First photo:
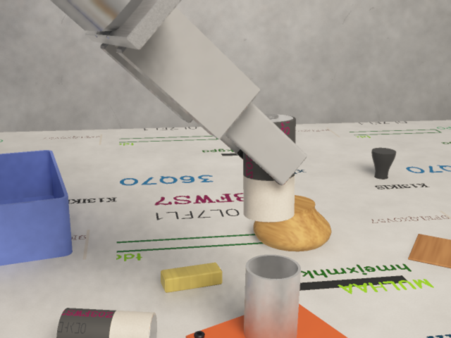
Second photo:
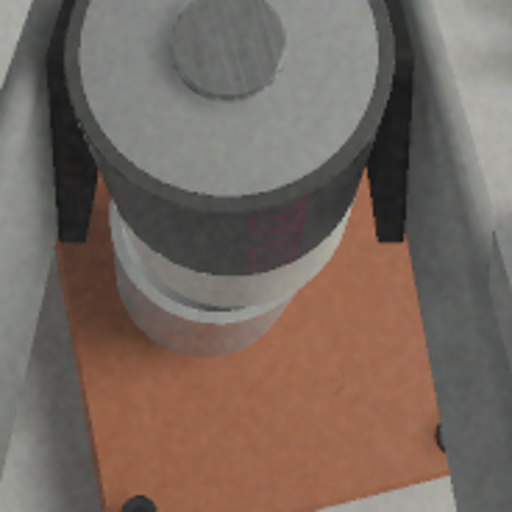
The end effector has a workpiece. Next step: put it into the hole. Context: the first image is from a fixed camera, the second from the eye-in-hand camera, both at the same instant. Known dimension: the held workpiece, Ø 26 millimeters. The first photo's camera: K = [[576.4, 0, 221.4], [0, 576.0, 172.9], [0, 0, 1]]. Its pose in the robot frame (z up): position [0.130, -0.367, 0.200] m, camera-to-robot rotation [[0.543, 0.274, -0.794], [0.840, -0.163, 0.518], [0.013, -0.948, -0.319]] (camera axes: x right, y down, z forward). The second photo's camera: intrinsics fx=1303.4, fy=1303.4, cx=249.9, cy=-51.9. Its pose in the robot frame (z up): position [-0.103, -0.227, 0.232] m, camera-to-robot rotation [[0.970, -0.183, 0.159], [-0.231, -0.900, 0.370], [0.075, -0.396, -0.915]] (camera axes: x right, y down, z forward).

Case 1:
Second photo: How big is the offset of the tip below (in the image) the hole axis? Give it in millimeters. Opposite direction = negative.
4.1
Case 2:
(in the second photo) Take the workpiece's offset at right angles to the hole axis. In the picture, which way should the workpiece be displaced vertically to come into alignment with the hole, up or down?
Up
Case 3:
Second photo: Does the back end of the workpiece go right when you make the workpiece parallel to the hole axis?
Yes
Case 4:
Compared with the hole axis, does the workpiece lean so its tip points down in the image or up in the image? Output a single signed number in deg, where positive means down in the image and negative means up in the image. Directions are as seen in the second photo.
0
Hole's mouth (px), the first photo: (273, 266)
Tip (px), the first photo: (268, 214)
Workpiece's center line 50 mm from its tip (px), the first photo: (269, 117)
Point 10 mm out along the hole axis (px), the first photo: (273, 249)
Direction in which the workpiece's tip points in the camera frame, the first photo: [0.01, 0.97, 0.25]
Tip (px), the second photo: (235, 191)
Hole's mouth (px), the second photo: (218, 212)
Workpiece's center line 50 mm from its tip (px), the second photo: (228, 47)
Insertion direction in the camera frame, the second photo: [-0.08, 0.40, 0.92]
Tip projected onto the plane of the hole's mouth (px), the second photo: (220, 242)
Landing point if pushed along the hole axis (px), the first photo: (266, 268)
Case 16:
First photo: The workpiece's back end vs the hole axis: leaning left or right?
Left
